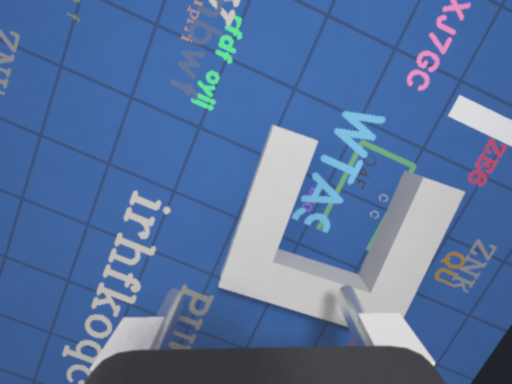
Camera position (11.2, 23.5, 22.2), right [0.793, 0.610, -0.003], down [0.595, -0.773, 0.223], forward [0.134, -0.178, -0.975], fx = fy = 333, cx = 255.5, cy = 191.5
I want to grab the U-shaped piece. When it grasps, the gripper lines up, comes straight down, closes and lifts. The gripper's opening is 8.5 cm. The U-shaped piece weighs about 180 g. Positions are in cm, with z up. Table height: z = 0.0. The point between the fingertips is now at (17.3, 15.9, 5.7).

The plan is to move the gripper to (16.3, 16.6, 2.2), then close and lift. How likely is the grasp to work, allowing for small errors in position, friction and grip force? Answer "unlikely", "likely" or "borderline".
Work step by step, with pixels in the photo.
Open fingertips: (187, 254) and (320, 251)
Their height above the table: 2.2 cm
Way in: clear.
The fingers overlap it by 0.4 cm from their tips.
Width at the pads: 3.1 cm
Once gripped, the pads press on it about 20° from head-on.
Weight: about 180 g
Center of mass: (327, 246), 5.0 cm horizontally from the middle of where it's gripped
The pads can hold that.
Answer: likely

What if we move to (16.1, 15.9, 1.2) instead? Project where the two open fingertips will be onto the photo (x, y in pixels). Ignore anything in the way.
(182, 254) and (308, 251)
